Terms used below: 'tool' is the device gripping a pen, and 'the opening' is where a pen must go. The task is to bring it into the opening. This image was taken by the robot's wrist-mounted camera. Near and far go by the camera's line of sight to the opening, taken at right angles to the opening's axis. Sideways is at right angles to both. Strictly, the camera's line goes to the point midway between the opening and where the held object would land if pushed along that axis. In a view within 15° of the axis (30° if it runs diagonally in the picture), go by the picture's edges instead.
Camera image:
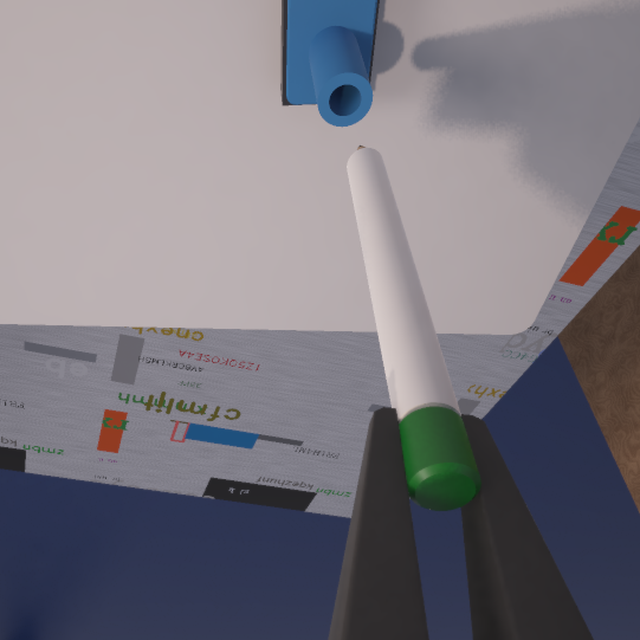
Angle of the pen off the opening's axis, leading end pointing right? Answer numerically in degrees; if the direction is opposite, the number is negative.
0
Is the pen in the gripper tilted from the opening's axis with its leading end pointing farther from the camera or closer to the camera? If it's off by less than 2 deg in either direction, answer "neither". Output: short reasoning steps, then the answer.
If it were straight, the pen would be seen about 31° from end-on
It's seen about 21° from end-on
Its tail end leans 31 - 21 = 10° closer to the camera, so its leading end points farther from the camera
Answer: Farther
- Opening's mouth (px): [345, 100]
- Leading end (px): [360, 146]
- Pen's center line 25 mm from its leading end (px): [368, 177]
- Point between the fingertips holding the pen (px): [425, 416]
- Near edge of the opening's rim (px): [341, 85]
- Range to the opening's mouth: 25.6 cm
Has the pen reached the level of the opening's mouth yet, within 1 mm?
No
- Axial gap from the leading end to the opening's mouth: 32.5 mm
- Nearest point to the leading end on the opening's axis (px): [356, 148]
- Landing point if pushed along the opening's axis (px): [348, 99]
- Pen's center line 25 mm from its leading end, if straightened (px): [371, 190]
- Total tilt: 10 deg
